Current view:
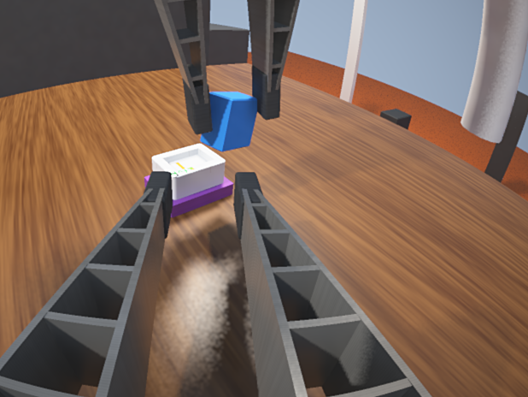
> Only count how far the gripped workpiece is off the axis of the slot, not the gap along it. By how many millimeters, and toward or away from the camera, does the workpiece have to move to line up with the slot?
13 mm away from the camera.
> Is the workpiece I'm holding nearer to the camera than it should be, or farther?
It's nearer than it should be.
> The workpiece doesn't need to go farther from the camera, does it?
Yes, it does.
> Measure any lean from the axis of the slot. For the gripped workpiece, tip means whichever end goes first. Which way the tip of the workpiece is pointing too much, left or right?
It points too much to the left.
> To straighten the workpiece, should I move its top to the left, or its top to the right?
Top to the left
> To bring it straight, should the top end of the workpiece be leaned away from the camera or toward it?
Lean it 7 degrees toward the camera.
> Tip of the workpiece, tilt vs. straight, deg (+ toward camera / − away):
7°
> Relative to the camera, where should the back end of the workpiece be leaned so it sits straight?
Toward the camera
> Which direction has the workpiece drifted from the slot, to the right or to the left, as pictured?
It has drifted to the right.
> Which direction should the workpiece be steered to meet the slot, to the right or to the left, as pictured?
It should be steered to the left.
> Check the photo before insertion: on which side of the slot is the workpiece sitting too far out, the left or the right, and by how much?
The right, 21 mm
